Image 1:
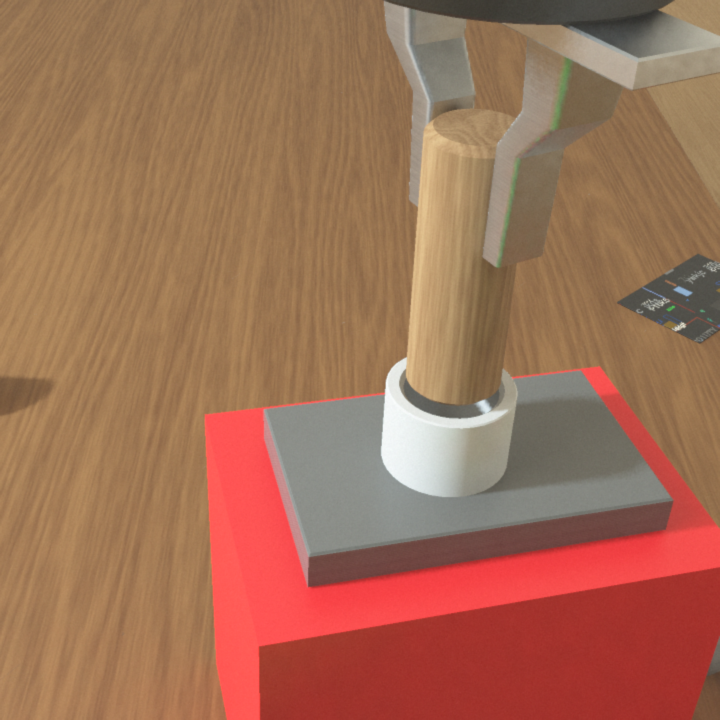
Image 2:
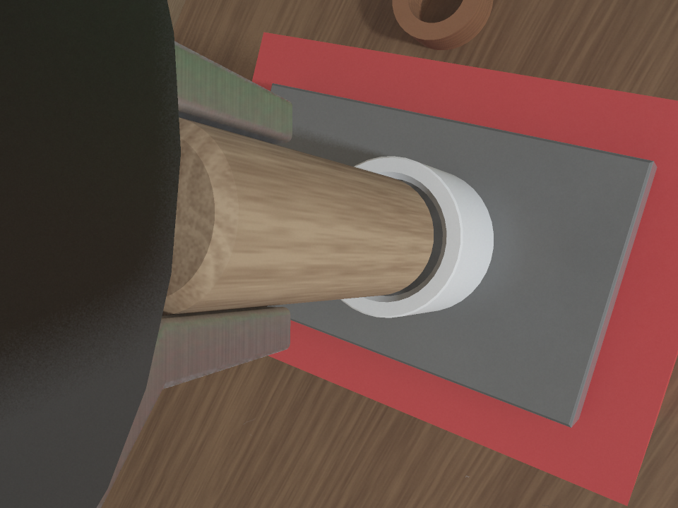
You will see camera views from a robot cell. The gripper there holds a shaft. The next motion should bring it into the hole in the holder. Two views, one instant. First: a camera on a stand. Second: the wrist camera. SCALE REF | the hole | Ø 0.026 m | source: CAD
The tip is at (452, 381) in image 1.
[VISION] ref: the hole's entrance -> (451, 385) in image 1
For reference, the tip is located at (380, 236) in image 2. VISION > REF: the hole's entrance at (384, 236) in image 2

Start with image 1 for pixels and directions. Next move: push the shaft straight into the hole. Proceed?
Yes. It's lined up and straight, so guide it straight in.
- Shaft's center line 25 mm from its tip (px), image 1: (461, 302)
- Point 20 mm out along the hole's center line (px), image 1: (458, 324)
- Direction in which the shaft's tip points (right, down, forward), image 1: [-0.04, 0.82, 0.57]
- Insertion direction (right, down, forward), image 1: [-0.04, 0.82, 0.57]
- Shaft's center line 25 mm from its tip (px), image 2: (326, 231)
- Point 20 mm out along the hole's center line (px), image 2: (342, 232)
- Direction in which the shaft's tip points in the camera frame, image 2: [0.46, 0.01, 0.89]
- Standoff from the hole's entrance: 1.6 mm
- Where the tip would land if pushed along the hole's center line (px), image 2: (383, 236)
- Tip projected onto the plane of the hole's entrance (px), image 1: (452, 386)
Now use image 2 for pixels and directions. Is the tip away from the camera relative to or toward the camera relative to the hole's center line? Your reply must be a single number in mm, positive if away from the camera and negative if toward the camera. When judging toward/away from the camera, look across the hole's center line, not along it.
0.1
